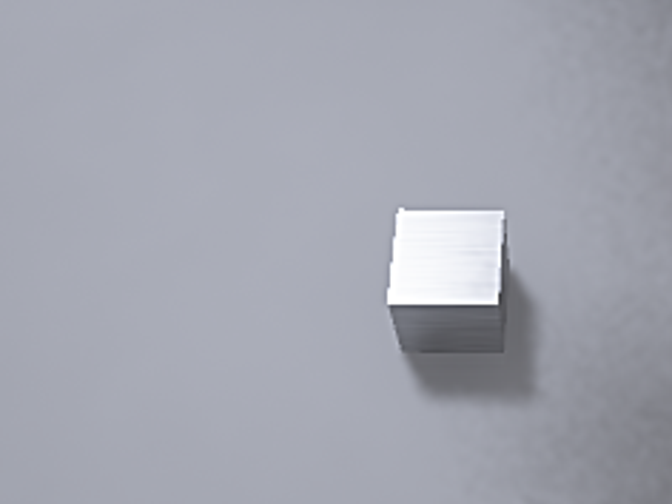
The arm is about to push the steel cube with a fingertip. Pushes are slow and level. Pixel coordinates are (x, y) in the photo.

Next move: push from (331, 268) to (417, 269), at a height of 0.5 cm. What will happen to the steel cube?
It slides, and turns clockwise by about 15° (seen from above).

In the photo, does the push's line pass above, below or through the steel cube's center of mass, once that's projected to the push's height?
Above it

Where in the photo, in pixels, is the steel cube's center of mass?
(451, 282)

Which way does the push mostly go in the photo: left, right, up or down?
right
